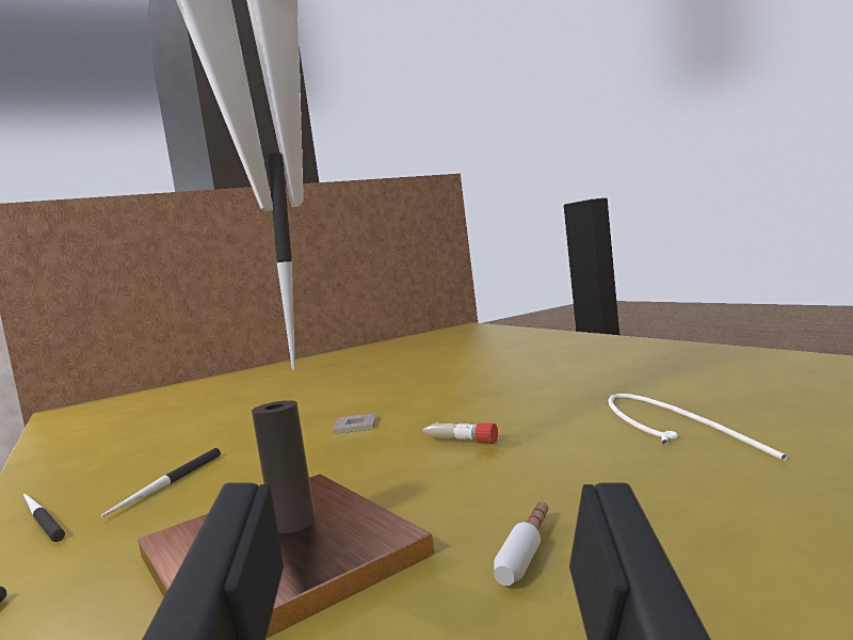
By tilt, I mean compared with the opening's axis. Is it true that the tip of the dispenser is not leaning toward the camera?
No
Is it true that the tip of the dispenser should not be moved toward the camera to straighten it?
Yes
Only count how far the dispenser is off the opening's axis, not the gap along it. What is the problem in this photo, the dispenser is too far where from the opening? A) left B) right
B
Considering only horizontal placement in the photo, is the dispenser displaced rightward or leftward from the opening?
It's displaced rightward.
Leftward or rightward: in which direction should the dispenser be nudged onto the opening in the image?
Leftward
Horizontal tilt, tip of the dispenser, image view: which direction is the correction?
Right
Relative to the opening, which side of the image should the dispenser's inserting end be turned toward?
Right
